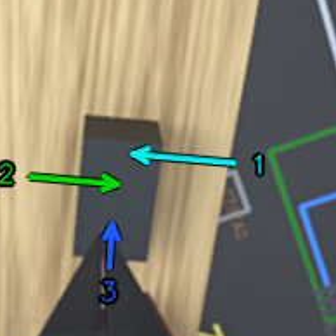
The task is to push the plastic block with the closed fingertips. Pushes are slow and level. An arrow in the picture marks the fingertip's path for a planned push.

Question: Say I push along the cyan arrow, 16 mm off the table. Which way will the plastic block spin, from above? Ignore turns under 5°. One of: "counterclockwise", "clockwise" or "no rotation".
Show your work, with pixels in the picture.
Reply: The push goes from (233, 162) to (133, 154).
In the picture, it goes mostly left.
The center of mass is at (115, 187).
The push's line passes above the center of mass.
Pushing left, above the center of mass, turns it counterclockwise.
Answer: counterclockwise
